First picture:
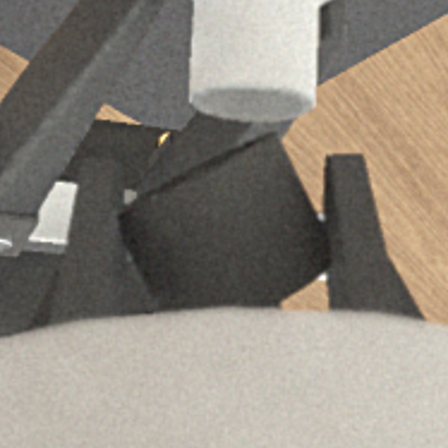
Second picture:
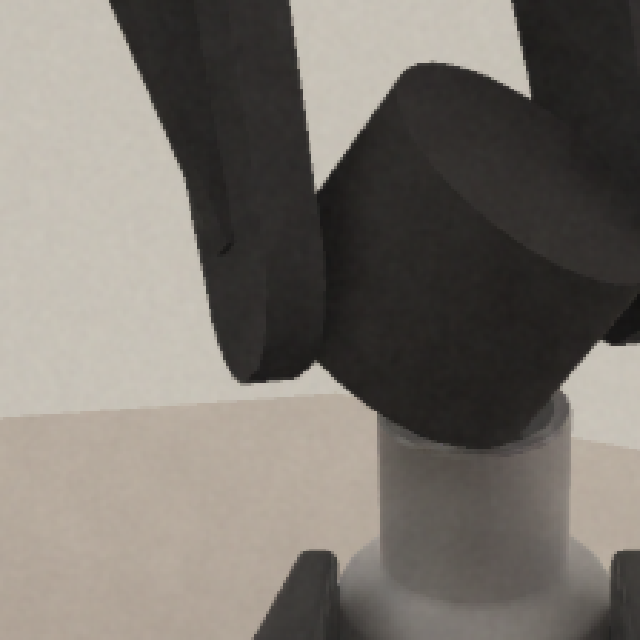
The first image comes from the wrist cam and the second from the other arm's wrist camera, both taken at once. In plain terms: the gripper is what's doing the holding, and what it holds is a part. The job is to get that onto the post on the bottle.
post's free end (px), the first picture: (251, 104)
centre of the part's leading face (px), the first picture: (193, 172)
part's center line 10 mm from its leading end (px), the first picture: (236, 257)
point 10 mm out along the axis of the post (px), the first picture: (247, 198)
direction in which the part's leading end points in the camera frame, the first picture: [-0.45, -0.89, -0.09]
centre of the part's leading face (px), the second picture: (400, 339)
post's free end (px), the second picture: (474, 407)
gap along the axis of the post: 7 mm
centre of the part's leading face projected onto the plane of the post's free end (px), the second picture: (402, 436)
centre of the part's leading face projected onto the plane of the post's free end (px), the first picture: (196, 107)
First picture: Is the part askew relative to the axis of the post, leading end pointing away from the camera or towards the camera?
towards
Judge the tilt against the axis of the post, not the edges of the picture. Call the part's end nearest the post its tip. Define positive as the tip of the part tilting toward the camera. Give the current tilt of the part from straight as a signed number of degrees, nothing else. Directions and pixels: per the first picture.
18
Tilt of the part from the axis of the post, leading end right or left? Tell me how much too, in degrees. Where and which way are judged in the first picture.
left, 30°
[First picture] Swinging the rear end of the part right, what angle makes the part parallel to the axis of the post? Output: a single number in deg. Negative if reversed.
-30
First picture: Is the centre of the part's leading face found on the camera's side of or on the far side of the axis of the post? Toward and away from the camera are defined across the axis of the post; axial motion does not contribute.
far side
